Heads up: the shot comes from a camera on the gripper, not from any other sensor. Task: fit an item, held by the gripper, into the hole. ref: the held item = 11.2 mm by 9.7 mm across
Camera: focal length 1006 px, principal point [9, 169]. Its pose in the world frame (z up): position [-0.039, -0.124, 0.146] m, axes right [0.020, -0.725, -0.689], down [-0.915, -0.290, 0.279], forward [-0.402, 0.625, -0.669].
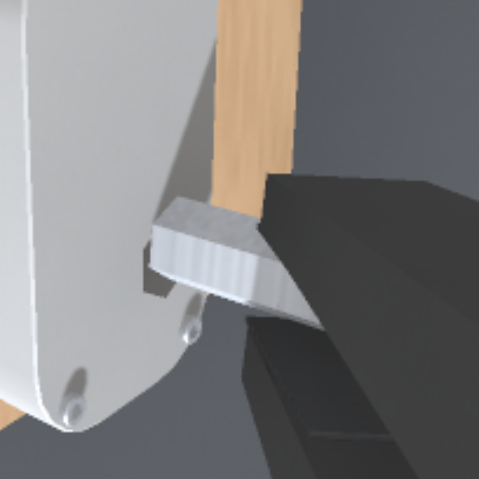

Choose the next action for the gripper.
Twist the item 7 degrees counterclockwise, as seen from its back end. Move the item 2.6 mm toward the bottom of the picture. Then push it straight in.
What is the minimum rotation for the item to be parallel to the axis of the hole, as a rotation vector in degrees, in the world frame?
[0, 0, -1]
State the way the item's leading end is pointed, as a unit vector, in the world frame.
[-0.09, 1.00, -0.01]
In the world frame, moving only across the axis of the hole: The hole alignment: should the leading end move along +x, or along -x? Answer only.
-x
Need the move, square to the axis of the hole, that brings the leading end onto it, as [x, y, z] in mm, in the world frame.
[-2.3, -0.2, 1.2]
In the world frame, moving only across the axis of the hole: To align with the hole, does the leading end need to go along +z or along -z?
+z
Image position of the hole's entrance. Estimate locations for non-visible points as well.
[166, 257]
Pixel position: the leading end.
[173, 238]
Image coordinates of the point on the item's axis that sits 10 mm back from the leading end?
[242, 258]
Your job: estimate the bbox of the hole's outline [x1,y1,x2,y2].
[142, 216, 189, 297]
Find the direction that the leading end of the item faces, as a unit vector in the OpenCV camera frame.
[-0.72, -0.21, 0.66]
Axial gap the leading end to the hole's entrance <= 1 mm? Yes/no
yes
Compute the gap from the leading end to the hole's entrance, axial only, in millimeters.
0.2
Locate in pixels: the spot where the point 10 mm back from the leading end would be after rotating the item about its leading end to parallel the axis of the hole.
[242, 259]
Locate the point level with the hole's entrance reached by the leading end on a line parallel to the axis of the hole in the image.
[172, 237]
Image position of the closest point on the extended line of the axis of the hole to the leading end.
[167, 257]
